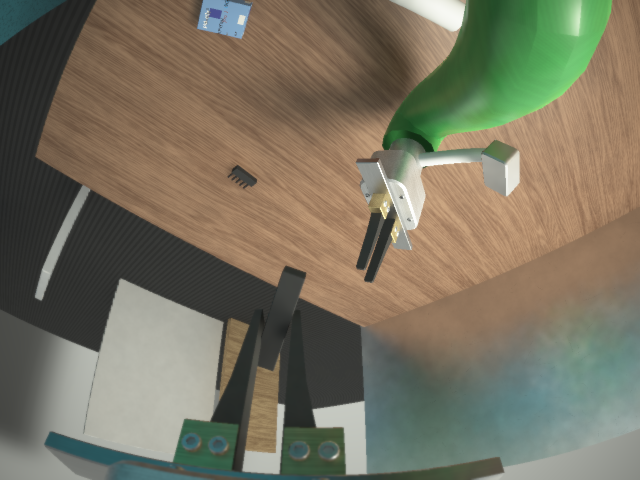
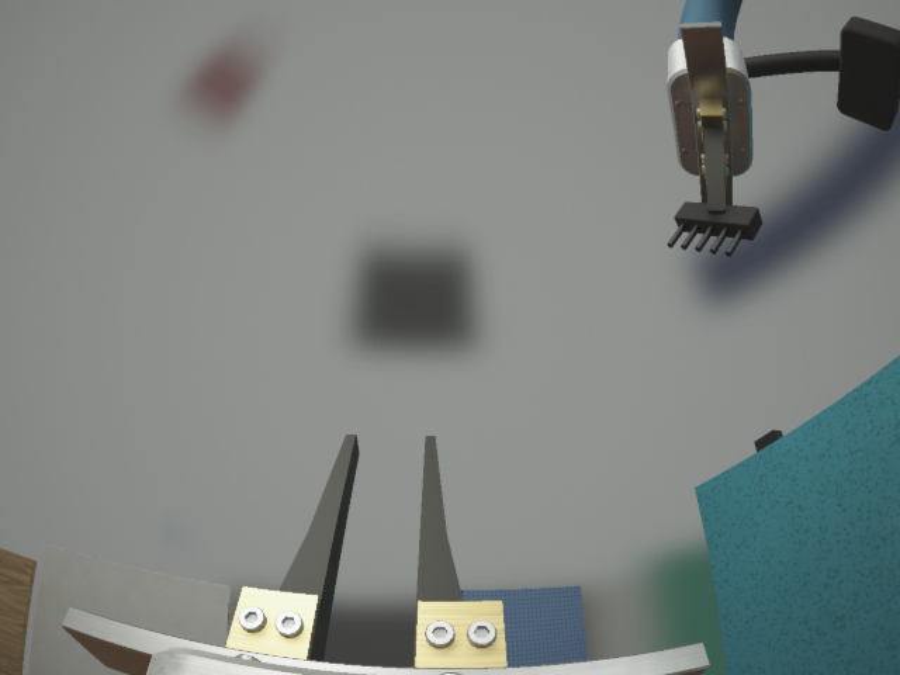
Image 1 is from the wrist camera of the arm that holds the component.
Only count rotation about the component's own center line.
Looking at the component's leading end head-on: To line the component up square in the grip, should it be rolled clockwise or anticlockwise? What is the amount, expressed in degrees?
clockwise, 18.8°
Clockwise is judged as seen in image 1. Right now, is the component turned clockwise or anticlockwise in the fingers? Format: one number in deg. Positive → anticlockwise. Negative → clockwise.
-18.8
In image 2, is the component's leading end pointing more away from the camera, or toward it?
toward
